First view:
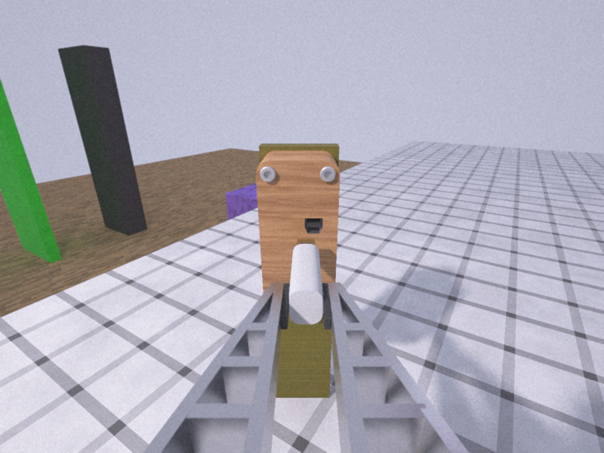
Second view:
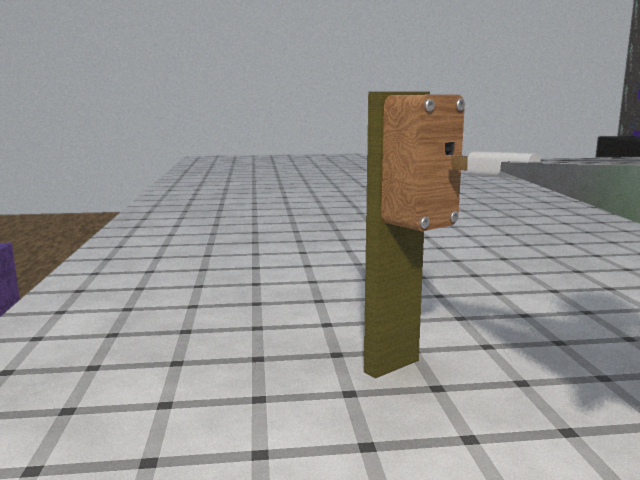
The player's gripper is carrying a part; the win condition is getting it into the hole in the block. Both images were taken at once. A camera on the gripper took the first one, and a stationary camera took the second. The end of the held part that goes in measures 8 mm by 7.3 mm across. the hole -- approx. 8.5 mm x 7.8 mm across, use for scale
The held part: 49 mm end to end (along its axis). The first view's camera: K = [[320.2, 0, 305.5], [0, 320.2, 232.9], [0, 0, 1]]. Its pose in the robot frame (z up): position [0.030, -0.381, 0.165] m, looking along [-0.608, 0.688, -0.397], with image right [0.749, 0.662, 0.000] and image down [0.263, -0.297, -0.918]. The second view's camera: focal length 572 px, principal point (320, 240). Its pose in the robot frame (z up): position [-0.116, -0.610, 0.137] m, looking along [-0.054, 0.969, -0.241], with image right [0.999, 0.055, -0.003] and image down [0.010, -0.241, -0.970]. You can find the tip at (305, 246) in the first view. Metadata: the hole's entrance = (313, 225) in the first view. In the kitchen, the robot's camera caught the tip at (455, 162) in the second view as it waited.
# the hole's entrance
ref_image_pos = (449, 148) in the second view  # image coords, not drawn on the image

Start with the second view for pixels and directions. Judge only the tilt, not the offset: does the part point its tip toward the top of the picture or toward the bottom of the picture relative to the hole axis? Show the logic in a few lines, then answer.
Tip at (455, 162)
20 mm back along its center line: (485, 164)
If it were straight, that would be at (485, 165)
The difference has a component of 1.6 px toward the top of the picture
At about 1.88 px/mm, that's 1.6 / 1.88 = 0.9 mm
Its back end leans asin(0.9 / 20) = 3° that way, so its tip points toward the bottom of the picture
Answer: down
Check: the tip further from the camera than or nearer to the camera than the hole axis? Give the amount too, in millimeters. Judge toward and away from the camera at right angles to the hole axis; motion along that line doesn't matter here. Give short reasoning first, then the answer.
The second view: tip at (455, 162), hole at (449, 148)
The first view: tip at (305, 246), hole at (313, 225)
Let g be the gap along the axis, d the offset away from the second view's camera, and s the offset downward in the second view
s ≈ 7.4 mm
In the second view it looks 4.1 mm out along the axis: 0.78 g + 0.63 d - 0.01 s = 4.1
In the first view it looks -4.0 mm across the axis (right is positive): 0.98 d - 0.19 s = -4.0
Solving: g = 7.5 mm, d = -2.6 mm
Answer: 2.6 mm nearer
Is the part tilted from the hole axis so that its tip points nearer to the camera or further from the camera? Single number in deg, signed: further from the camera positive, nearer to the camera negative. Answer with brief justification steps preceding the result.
If it were straight, the part would be seen about 52° from end-on
It's seen about 52° from end-on
Its back end leans 52 - 52 = 0°
Answer: 0
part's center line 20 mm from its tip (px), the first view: (305, 266)
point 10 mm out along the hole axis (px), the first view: (314, 234)
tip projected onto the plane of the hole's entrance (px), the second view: (445, 161)
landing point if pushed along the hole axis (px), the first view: (305, 239)
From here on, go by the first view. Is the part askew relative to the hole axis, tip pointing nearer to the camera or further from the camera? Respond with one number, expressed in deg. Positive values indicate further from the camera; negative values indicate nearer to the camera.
2
